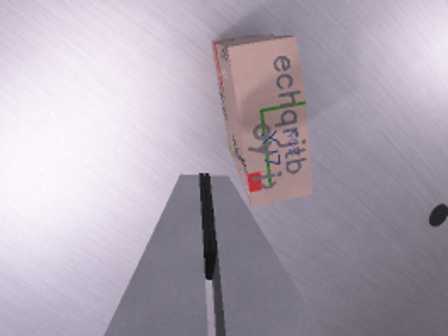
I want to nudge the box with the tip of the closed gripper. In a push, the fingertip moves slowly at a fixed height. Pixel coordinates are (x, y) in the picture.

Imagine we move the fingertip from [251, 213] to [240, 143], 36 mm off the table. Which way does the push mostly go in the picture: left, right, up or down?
up

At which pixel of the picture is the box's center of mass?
[255, 106]

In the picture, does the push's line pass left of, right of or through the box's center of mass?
Left of it

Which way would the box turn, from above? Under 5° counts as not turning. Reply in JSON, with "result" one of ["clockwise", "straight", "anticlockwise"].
{"result": "clockwise"}
